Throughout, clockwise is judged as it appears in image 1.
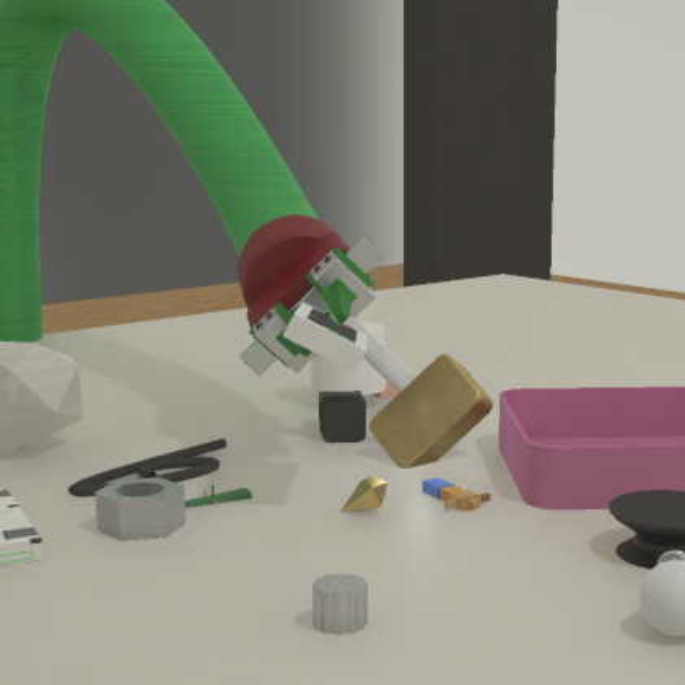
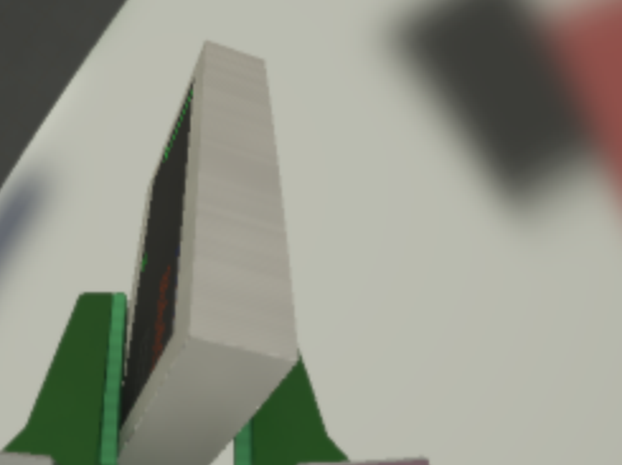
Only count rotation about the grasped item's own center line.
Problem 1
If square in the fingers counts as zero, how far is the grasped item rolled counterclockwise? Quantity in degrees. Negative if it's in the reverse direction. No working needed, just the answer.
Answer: 18
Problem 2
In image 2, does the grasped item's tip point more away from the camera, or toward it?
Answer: Away
